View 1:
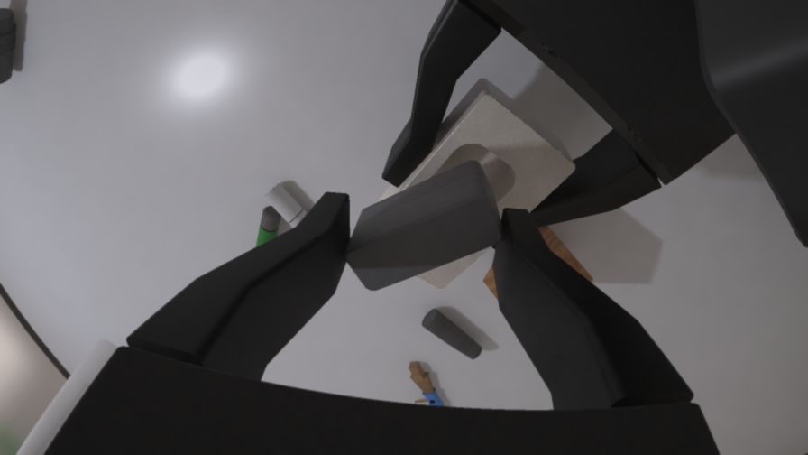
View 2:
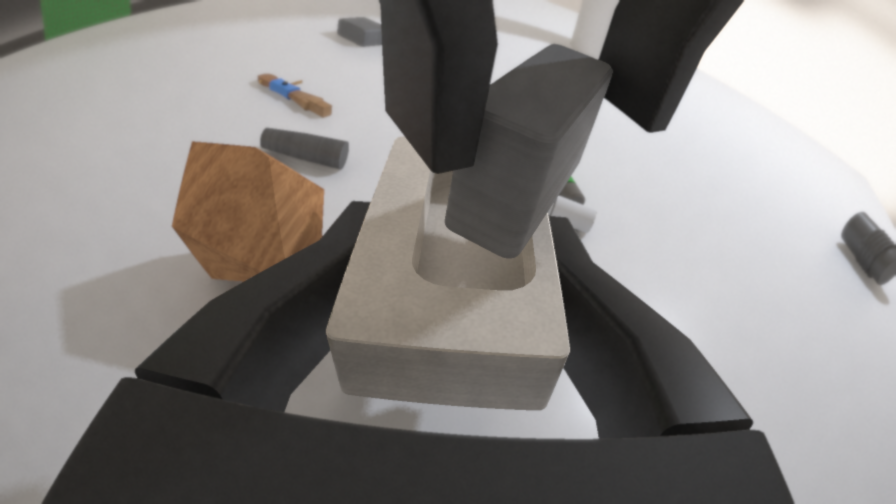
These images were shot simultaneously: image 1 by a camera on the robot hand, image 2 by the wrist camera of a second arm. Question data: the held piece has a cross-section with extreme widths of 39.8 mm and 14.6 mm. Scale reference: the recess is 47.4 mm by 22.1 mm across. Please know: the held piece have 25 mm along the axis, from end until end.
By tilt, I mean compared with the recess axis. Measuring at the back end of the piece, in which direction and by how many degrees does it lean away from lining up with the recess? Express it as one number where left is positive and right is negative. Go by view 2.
-6°
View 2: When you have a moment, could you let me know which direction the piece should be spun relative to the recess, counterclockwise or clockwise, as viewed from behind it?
Counterclockwise
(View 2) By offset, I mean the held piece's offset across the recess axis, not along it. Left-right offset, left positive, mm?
-8.5 mm
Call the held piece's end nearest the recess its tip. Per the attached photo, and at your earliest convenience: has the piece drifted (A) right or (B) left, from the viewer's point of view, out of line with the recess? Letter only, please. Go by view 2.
A
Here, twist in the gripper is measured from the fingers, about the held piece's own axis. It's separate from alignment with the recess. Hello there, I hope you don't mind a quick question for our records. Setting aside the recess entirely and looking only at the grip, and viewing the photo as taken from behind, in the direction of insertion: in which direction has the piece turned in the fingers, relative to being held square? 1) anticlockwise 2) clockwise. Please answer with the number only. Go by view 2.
1
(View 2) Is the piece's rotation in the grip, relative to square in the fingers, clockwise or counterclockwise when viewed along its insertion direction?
Counterclockwise
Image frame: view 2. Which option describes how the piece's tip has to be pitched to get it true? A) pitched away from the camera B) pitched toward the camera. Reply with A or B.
B
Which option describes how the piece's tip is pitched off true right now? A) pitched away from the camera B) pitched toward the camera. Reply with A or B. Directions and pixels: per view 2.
A
